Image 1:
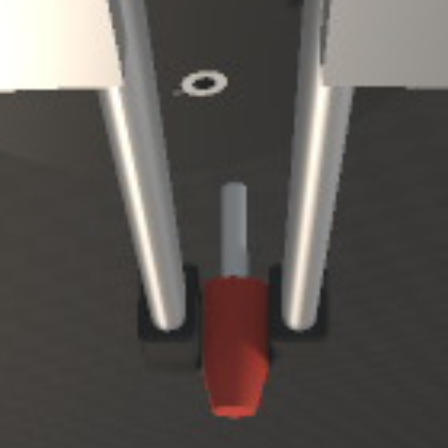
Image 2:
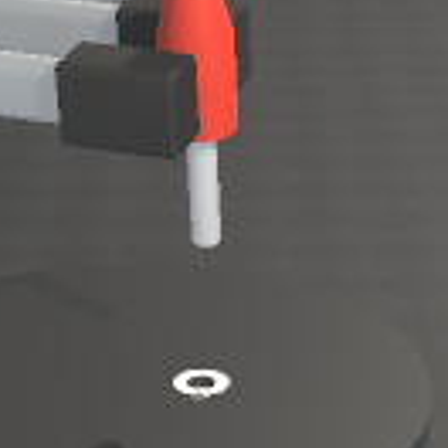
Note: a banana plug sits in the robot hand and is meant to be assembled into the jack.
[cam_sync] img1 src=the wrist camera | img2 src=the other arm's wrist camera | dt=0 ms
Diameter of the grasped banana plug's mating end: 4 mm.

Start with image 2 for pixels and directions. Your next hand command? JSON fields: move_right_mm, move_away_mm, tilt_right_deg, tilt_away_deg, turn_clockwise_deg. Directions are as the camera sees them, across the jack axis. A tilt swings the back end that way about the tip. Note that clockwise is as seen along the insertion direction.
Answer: {"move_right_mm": -0.9, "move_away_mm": -2.8, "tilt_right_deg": 3, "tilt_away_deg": 6, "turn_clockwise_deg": 0}
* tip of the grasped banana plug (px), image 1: (234, 185)
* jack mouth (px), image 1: (204, 83)
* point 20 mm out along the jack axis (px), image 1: (217, 187)
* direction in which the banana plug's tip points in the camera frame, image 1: [0.01, -0.97, 0.25]
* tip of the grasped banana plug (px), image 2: (206, 243)
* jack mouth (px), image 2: (201, 382)
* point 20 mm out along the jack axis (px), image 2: (200, 251)
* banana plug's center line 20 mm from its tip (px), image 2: (199, 112)
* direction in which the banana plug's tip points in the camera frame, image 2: [0.03, 0.89, 0.45]
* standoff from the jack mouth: 20 mm
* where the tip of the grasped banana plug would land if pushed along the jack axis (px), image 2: (207, 373)
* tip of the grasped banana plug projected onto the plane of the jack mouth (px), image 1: (221, 80)
